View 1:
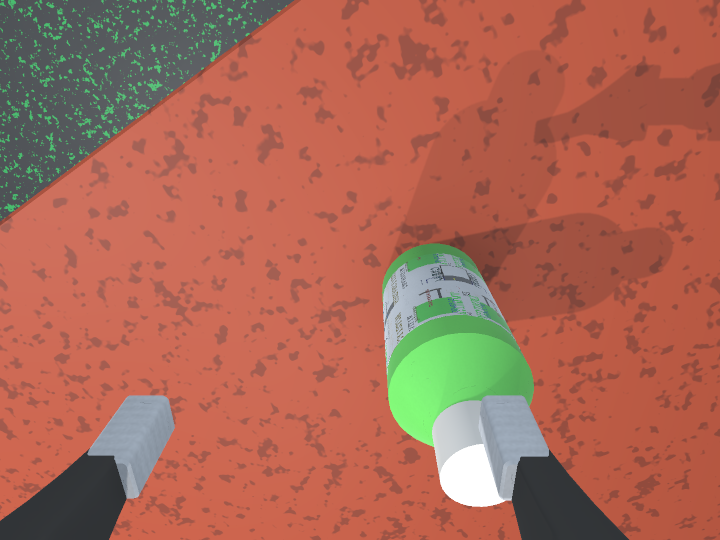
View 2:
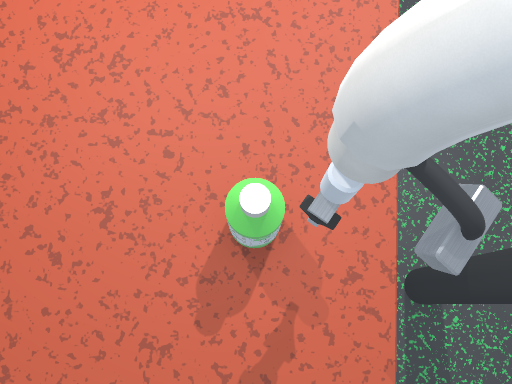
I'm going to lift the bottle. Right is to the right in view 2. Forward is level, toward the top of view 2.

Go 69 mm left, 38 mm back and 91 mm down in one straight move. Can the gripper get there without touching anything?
No.
